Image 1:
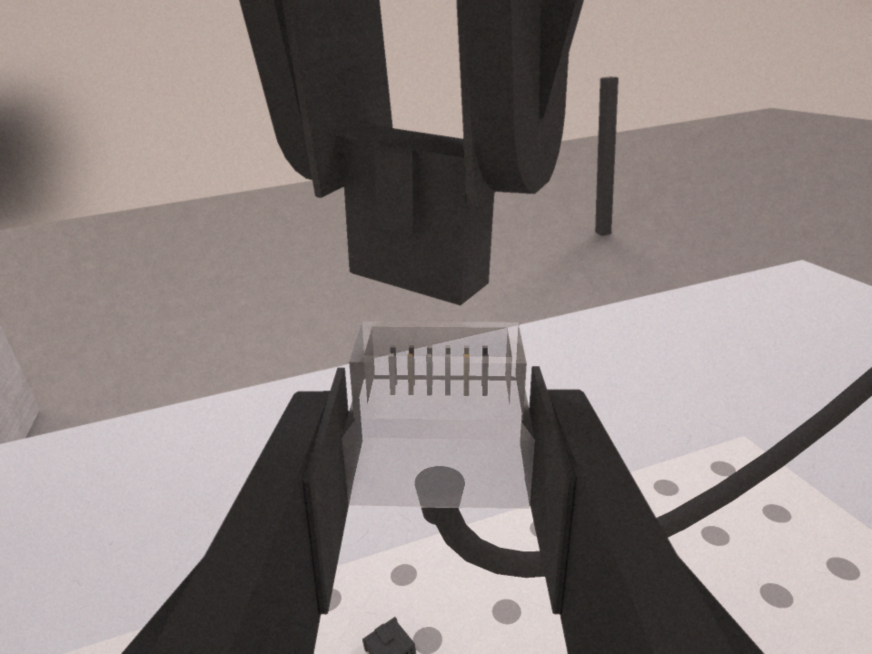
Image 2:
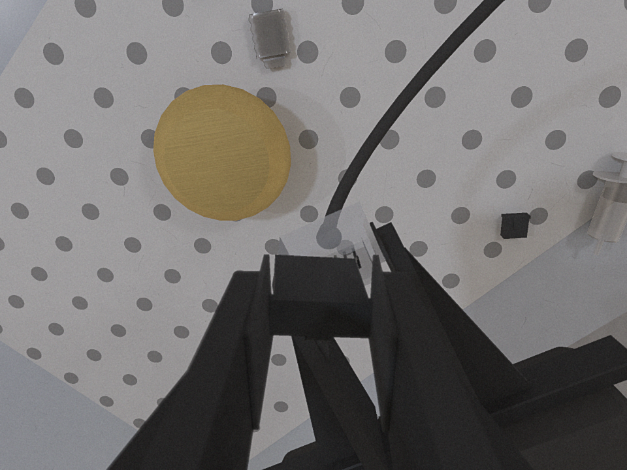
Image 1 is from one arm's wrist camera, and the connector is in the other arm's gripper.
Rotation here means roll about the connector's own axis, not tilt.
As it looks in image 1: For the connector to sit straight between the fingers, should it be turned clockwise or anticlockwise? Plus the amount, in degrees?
anticlockwise, 6°
